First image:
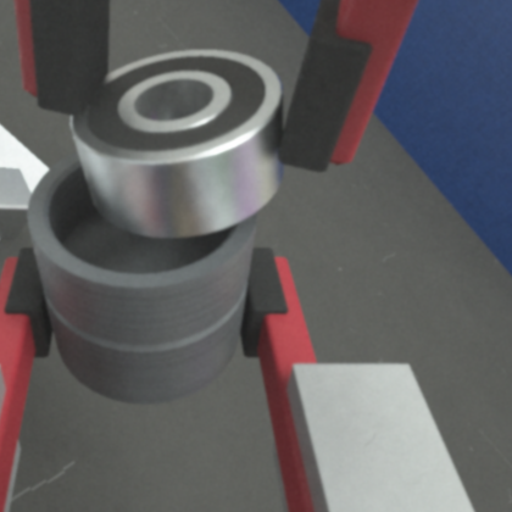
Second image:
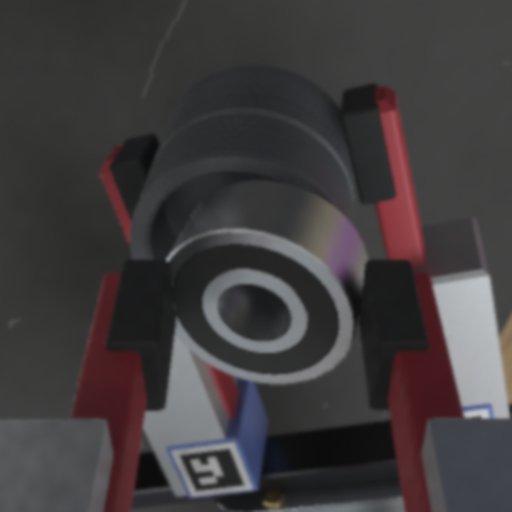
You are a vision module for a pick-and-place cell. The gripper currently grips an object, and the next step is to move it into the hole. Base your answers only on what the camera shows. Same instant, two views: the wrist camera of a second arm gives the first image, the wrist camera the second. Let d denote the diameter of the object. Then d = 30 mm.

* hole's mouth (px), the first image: (142, 201)
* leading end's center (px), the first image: (185, 172)
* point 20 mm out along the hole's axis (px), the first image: (137, 88)
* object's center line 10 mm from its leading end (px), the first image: (176, 115)
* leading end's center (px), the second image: (275, 261)
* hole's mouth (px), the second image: (239, 253)
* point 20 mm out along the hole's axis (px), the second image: (223, 336)
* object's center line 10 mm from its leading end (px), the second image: (258, 302)
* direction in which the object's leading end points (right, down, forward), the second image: [0.24, -0.65, 0.72]
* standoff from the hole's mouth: 5 mm
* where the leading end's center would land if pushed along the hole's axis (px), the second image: (277, 242)
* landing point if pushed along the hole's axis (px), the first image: (184, 197)

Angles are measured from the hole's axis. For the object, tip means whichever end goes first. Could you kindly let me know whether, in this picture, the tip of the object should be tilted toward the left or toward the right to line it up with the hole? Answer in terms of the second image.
The tip should be tilted toward the left.

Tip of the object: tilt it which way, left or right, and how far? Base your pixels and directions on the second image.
9° to the left

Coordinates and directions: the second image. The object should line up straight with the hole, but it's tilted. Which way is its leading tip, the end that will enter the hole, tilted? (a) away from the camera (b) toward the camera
b

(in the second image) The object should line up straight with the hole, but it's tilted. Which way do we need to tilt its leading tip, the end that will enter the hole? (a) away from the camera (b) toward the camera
a

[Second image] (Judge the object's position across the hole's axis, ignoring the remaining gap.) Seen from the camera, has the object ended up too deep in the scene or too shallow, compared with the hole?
Too shallow

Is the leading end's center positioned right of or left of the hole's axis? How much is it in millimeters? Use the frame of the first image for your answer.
right, 7 mm
